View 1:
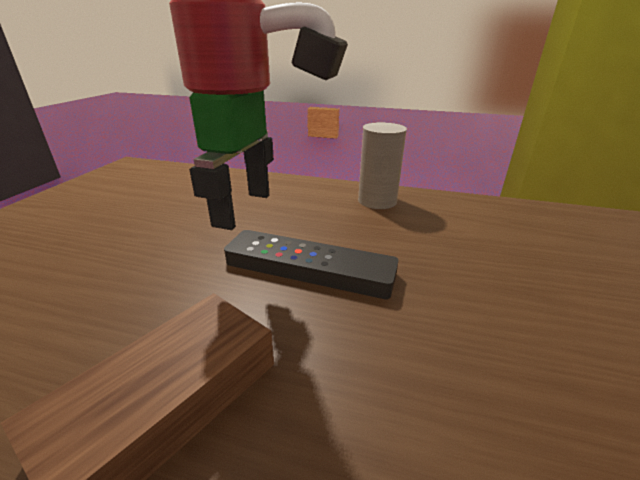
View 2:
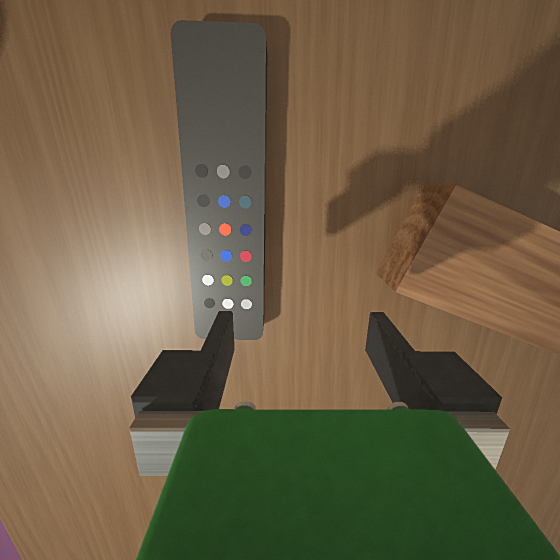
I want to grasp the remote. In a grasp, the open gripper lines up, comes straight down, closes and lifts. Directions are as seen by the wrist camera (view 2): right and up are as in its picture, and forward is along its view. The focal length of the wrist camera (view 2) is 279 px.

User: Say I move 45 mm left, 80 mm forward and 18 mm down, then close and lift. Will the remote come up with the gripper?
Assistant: Yes

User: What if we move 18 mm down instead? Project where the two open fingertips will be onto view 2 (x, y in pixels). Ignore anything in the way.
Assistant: (234, 372) and (366, 372)

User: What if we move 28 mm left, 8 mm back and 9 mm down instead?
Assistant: (160, 354) and (302, 355)
